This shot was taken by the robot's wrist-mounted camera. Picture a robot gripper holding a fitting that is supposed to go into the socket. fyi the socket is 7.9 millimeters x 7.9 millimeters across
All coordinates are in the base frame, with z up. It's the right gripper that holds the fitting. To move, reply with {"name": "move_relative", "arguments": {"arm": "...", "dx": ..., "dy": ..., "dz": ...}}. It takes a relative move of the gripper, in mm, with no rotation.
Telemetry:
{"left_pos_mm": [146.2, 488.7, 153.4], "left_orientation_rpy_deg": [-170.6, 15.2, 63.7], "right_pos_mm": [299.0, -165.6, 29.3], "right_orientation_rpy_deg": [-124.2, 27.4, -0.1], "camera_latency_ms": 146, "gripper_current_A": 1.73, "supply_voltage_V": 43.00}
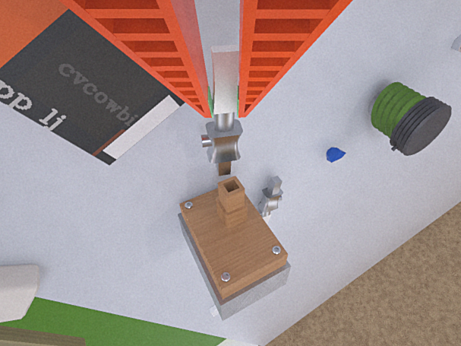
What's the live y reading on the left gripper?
488.7 mm
